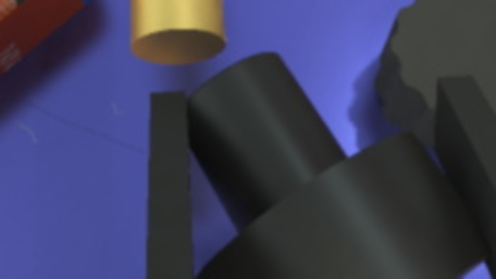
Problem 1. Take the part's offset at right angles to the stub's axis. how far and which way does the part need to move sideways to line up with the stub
7 mm left

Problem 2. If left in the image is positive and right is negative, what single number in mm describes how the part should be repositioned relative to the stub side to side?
+7 mm

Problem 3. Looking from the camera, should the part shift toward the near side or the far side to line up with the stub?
Near side

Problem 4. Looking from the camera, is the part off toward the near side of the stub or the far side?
Far side

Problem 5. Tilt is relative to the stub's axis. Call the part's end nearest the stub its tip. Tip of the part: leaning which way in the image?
Left

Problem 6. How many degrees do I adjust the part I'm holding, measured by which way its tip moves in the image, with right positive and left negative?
27.4°
